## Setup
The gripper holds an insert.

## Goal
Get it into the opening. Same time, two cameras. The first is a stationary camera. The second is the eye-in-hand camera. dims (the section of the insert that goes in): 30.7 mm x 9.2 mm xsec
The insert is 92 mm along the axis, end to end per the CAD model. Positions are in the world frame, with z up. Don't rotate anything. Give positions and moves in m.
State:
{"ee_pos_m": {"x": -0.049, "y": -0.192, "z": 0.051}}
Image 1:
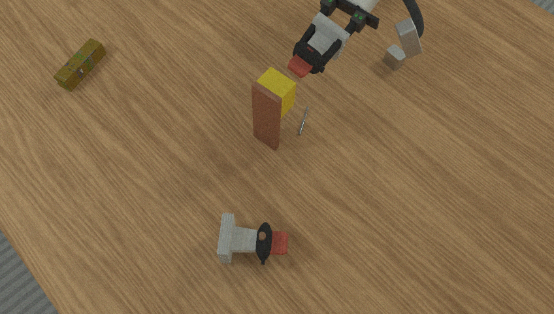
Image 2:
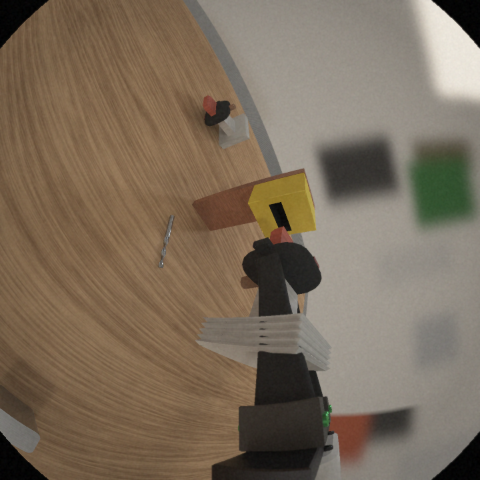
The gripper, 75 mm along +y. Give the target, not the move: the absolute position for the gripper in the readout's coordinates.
{"x": -0.049, "y": -0.117, "z": 0.051}
